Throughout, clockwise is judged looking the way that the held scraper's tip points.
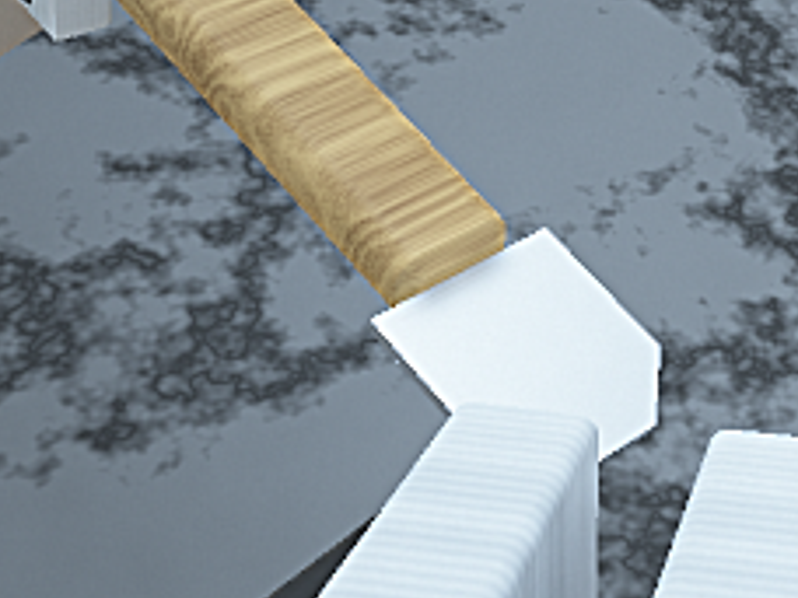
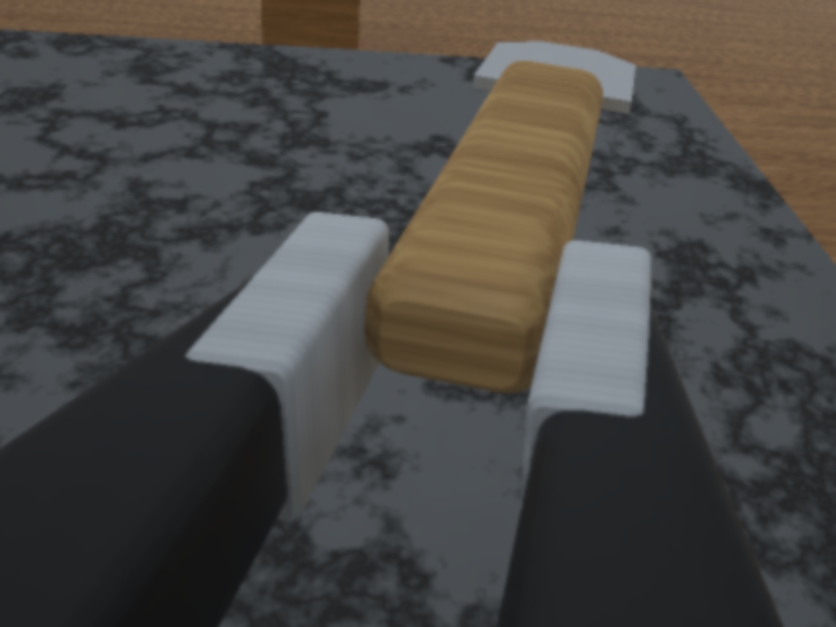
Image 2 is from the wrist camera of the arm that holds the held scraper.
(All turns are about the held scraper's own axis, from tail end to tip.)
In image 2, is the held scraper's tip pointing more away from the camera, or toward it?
away

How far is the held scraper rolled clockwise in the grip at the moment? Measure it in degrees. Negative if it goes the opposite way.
4.3

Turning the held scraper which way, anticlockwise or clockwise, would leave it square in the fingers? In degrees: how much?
anticlockwise, 4.3°
